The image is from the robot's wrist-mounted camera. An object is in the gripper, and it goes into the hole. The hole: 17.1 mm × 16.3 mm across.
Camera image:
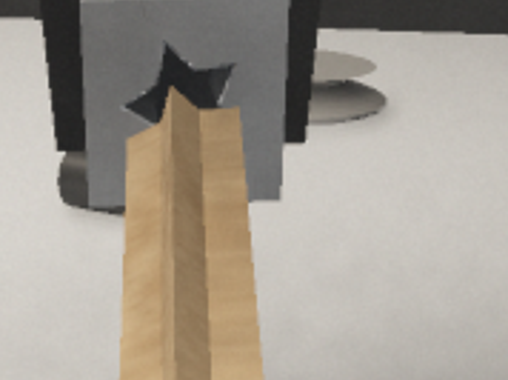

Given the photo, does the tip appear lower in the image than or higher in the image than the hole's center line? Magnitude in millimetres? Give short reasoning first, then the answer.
Tip at [187, 138], hole at [184, 105]
Gap along the axis ≈ 12.5 mm
Pushed straight in, it lands at [183, 122]
Its miss has a component of 17.0 px toward the bottom of the picture
Scale that way ≈ 7.02 px/mm
Offset = 17.0 / 7.02 = 2.4 mm
Final answer: lower, 2.4 mm
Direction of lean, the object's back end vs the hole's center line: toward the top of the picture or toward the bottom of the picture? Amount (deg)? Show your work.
Tip at [187, 138]
30 mm back along its center line: [191, 267]
If it were straight, that would be at [198, 188]
The difference has a component of 82.7 px toward the bottom of the picture
At about 8.29 px/mm, that's 82.7 / 8.29 = 10.0 mm
Its back end leans asin(10.0 / 30) = 19° that way, so its tip points toward the top of the picture
Final answer: down, 19 degrees
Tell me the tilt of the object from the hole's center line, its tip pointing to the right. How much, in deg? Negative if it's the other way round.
+1
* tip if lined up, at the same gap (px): [188, 120]
